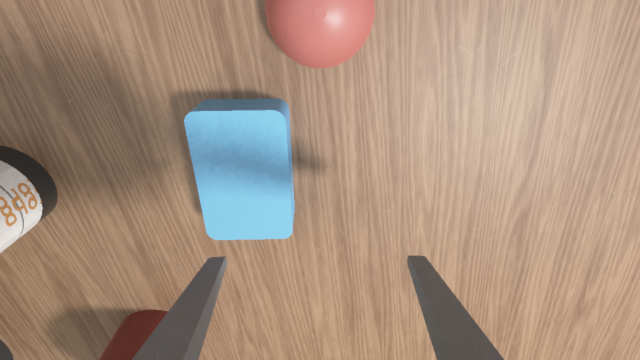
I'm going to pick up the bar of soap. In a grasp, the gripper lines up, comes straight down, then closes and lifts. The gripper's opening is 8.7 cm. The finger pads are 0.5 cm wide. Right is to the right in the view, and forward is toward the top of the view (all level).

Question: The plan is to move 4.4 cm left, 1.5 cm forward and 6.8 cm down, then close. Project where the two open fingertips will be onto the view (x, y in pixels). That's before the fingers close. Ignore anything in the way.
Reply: [178, 170] and [315, 170]

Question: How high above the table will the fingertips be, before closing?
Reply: 0.8 cm

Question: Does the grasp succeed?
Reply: Yes.

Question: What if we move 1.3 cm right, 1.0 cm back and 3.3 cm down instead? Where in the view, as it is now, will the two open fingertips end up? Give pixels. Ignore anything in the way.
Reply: [263, 234] and [413, 233]
